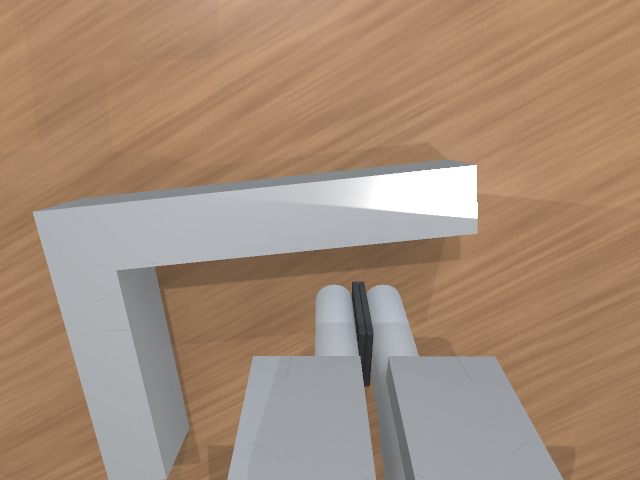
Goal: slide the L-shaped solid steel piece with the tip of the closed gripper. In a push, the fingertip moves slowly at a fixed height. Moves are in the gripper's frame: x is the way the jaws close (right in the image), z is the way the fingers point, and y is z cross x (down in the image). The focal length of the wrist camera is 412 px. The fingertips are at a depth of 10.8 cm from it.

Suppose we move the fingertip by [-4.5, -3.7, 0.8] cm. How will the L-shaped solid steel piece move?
It slides, and turns counterclockwise by about 40° (seen from above).
